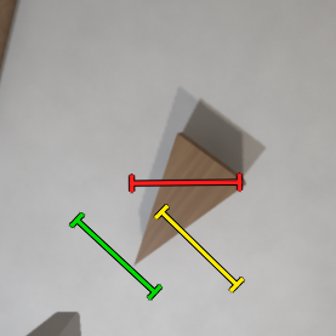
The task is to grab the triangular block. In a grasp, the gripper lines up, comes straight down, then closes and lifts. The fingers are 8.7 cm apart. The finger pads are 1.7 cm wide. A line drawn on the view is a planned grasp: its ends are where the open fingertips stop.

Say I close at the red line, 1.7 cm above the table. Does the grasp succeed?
No.
